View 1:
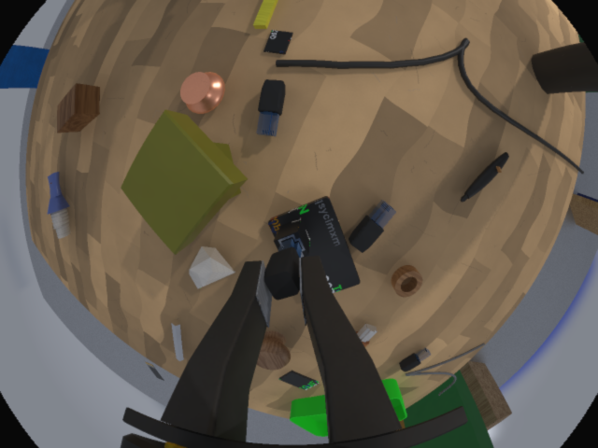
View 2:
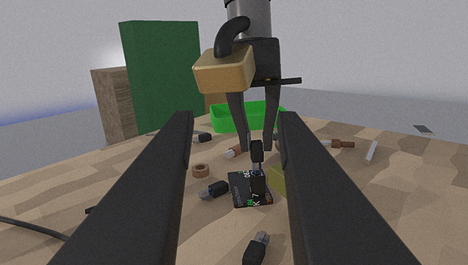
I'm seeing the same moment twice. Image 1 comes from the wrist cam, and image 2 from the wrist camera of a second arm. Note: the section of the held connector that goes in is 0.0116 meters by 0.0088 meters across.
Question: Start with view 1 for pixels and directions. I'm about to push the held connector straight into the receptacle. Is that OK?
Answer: Yes. It's lined up and straight, so slide it straight in.
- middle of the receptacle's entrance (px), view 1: (291, 248)
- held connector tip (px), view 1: (291, 249)
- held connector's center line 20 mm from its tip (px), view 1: (286, 266)
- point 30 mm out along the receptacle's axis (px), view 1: (283, 276)
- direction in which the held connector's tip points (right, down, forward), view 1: [0.07, -0.32, 0.94]
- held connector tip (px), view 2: (257, 171)
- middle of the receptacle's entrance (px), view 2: (257, 172)
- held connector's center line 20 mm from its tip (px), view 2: (257, 155)
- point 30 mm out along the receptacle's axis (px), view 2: (256, 148)
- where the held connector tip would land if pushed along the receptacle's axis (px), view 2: (257, 172)
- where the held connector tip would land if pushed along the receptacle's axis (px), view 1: (291, 248)
